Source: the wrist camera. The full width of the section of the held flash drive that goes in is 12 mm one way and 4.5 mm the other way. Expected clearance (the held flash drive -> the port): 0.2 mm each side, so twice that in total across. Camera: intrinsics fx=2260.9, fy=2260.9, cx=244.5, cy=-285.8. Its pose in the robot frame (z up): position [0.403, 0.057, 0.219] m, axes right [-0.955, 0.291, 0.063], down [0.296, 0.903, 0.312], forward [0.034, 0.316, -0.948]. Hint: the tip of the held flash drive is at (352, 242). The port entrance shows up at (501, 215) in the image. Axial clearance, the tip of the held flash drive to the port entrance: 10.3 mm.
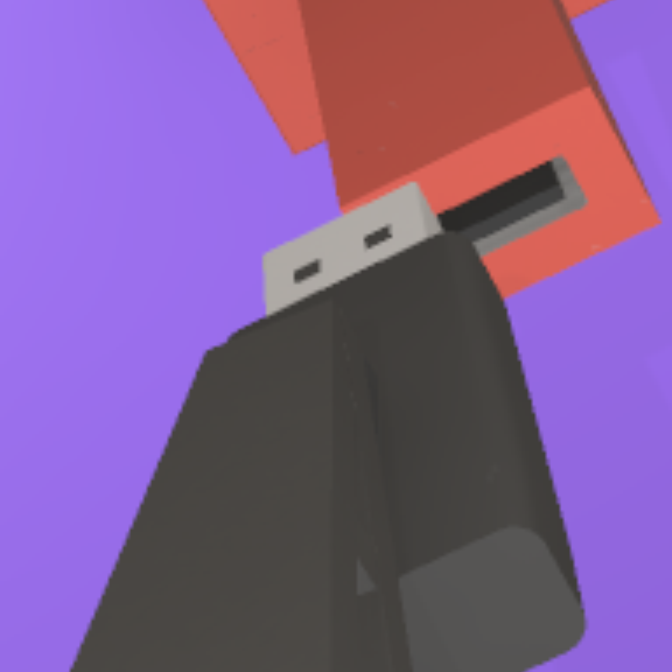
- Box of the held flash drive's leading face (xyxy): [260, 178, 443, 305]
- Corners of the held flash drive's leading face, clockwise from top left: (260, 253), (414, 178), (443, 231), (290, 305)
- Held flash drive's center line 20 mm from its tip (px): (373, 393)
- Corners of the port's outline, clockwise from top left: (413, 226), (562, 153), (589, 204), (441, 276)
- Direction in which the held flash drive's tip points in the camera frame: [-0.02, -0.23, 0.97]
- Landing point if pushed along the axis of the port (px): (337, 168)
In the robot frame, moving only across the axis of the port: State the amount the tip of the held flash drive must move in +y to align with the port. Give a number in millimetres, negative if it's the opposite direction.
7.8
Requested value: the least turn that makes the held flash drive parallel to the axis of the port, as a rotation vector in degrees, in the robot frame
[-5, -1, 0]
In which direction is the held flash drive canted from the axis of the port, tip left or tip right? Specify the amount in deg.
1° right
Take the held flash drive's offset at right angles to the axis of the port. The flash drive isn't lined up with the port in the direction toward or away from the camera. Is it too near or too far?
Too near
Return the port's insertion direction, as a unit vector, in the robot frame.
[0.00, 0.00, -1.00]
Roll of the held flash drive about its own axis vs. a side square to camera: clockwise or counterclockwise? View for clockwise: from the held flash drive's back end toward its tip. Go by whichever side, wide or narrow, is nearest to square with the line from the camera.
Counterclockwise
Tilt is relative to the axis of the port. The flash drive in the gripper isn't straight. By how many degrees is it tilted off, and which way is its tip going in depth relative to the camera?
5°, tip away from the camera
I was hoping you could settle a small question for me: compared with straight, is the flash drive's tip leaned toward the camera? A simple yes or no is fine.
No
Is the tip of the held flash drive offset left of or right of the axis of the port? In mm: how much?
10.9 mm left
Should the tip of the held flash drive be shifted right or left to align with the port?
Right
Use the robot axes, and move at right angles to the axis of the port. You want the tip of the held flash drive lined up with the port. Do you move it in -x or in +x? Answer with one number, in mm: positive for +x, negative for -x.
-10.6
